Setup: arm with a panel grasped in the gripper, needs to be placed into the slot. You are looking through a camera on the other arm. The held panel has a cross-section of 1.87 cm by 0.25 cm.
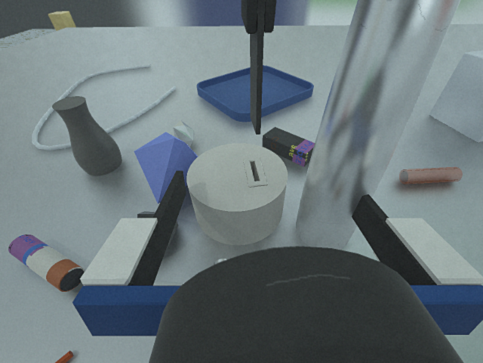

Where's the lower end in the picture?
(255, 125)
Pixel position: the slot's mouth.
(254, 170)
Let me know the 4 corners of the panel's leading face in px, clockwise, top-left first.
(250, 117), (254, 116), (260, 134), (255, 135)
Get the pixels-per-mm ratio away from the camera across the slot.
1.0
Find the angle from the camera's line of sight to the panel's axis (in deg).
59°
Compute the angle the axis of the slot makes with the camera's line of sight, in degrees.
49°
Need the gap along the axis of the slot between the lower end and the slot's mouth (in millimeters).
32.4 mm
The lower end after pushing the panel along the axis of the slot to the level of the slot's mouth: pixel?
(254, 170)
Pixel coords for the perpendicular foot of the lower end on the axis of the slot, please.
(255, 125)
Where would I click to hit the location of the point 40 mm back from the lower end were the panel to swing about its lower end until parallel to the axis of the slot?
(256, 42)
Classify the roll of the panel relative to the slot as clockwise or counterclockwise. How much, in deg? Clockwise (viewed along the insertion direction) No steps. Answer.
0°
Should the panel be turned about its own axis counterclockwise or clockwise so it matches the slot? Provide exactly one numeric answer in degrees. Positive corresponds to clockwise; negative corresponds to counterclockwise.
0
